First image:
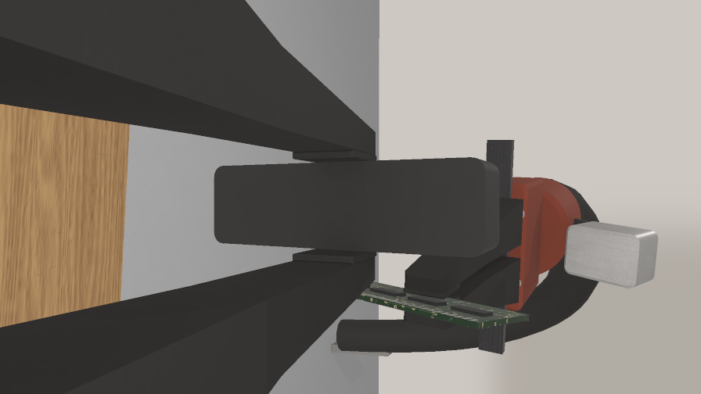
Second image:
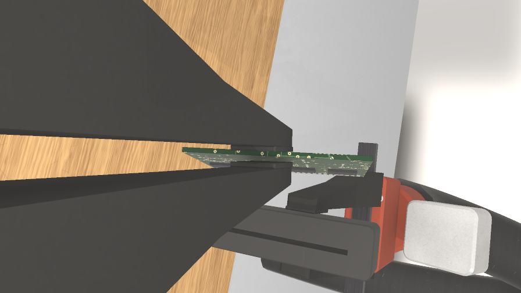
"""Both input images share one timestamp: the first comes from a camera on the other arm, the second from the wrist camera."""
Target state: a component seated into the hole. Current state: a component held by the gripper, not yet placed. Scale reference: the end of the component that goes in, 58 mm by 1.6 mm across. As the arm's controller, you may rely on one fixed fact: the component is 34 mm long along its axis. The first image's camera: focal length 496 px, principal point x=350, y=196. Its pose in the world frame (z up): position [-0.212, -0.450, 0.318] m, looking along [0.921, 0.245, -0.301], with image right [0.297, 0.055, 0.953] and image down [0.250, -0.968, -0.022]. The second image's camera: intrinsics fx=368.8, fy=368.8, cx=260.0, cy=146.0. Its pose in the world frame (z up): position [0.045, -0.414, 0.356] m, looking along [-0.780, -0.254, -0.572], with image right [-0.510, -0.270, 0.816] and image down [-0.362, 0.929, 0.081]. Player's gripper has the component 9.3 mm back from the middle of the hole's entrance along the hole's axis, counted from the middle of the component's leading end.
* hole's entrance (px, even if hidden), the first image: x=350, y=200
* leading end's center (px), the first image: x=380, y=302
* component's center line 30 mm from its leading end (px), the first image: x=435, y=298
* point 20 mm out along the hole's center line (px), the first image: x=381, y=200
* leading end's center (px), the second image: x=286, y=170
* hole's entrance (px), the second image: x=276, y=238
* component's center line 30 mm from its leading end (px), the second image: x=274, y=156
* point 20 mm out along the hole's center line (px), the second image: x=255, y=245
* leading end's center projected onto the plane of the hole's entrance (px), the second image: x=294, y=171
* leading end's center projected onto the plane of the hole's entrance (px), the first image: x=366, y=308

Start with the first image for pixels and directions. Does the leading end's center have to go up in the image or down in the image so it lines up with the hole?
up

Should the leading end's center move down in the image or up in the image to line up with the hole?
up

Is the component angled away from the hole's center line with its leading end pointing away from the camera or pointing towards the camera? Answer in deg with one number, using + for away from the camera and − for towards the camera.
11

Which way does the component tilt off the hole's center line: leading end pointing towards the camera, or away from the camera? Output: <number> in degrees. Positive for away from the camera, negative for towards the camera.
11

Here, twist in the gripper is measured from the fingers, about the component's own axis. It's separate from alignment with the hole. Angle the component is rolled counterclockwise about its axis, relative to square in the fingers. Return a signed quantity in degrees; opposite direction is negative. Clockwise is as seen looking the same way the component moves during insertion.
-1

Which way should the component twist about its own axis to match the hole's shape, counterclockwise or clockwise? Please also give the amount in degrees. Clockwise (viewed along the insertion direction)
clockwise, 4°

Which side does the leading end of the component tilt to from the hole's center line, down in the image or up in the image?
up

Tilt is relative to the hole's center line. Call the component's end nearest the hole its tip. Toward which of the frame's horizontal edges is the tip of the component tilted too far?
Toward the top edge
